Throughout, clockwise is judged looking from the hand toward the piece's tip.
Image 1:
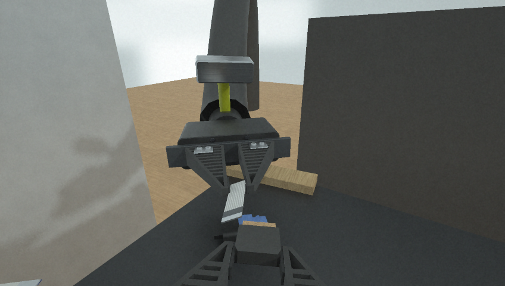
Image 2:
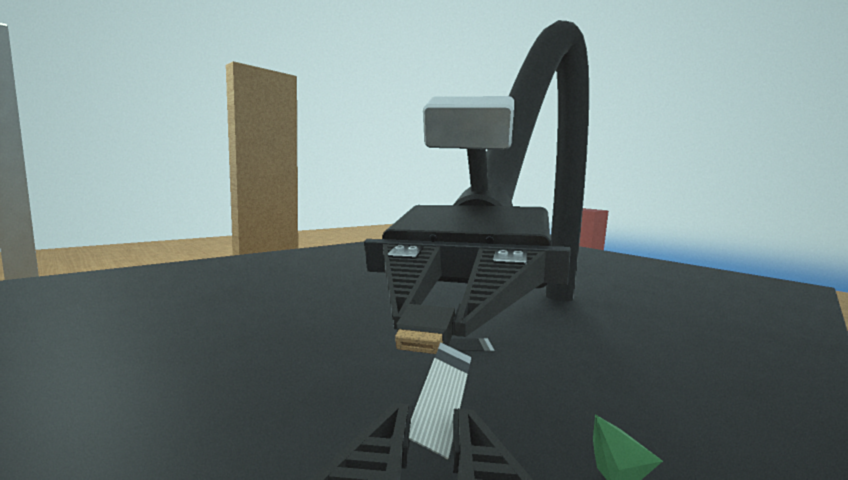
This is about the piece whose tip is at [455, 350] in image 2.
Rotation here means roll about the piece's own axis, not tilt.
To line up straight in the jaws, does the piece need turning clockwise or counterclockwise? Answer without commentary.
Counterclockwise
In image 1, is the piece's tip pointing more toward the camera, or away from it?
Toward
